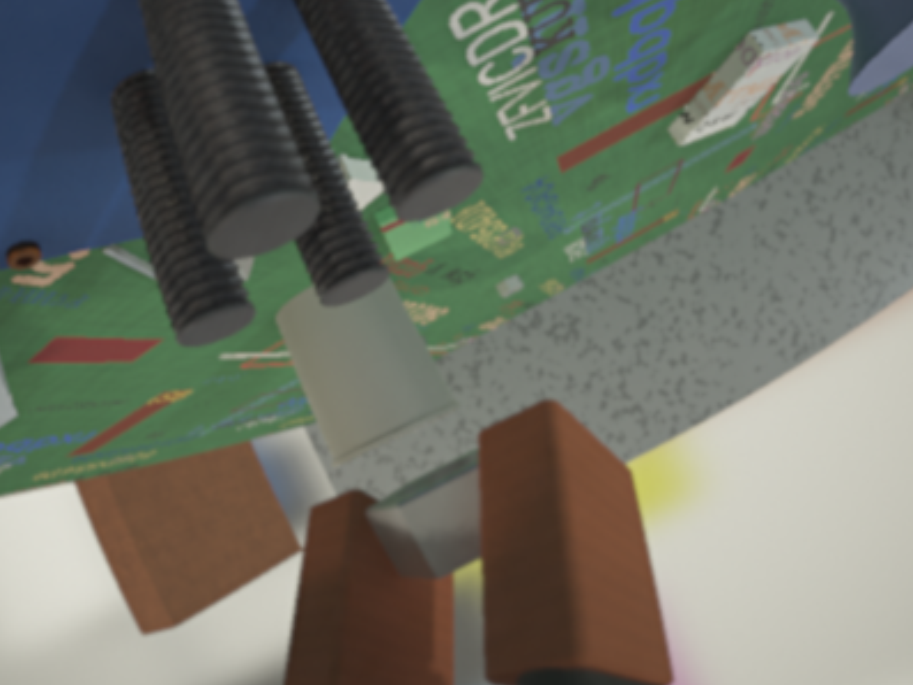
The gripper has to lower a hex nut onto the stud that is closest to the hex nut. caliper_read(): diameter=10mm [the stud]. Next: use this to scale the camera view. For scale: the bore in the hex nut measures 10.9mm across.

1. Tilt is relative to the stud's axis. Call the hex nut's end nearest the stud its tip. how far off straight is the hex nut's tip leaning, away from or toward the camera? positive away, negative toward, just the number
-2°
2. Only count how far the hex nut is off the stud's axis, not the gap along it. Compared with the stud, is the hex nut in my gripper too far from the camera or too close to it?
It's too close to the camera.
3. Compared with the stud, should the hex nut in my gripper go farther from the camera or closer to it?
It should go farther from the camera.
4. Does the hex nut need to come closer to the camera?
No.
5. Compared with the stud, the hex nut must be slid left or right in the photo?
Right
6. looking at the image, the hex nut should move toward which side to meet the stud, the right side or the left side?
the right side
